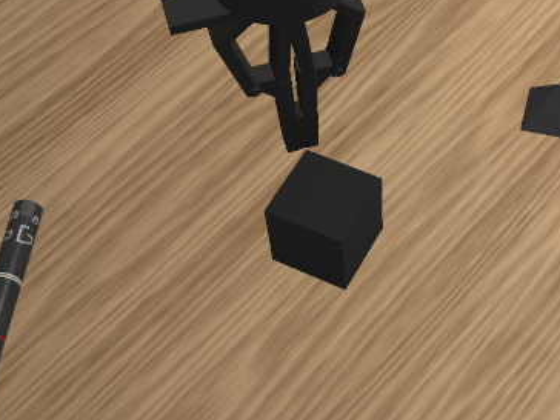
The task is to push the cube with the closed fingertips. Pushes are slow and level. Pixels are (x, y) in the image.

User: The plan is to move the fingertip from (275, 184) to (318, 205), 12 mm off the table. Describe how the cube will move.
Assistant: It slides, and turns clockwise by about 30° (seen from above).
